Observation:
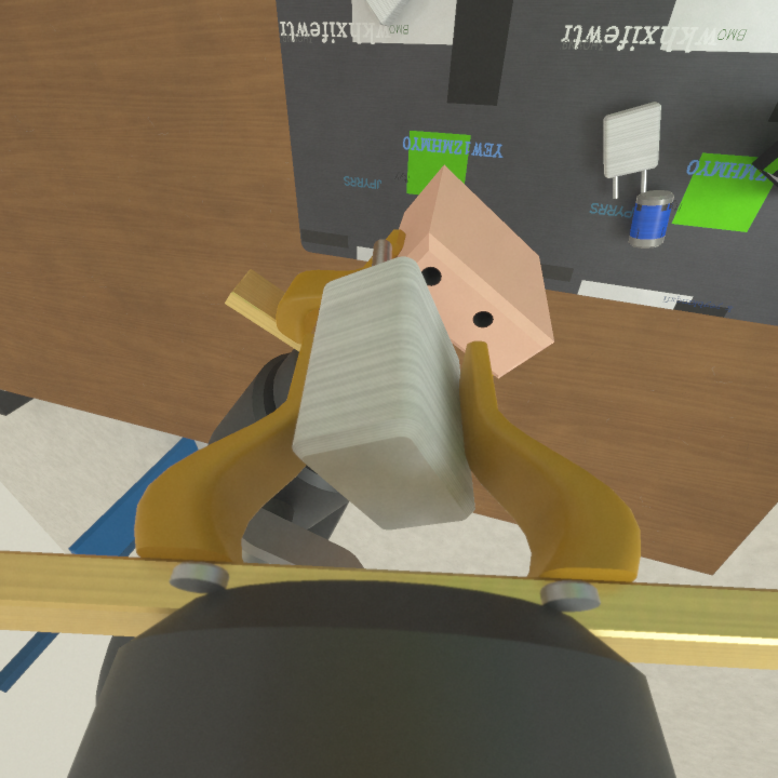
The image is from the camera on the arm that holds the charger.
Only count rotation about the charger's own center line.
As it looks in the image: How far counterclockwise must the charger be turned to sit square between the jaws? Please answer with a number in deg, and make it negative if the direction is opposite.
-24

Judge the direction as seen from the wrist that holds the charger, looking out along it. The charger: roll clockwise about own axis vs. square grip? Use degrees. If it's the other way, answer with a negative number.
-24

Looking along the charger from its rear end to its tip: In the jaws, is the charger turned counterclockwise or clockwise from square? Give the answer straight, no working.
Counterclockwise
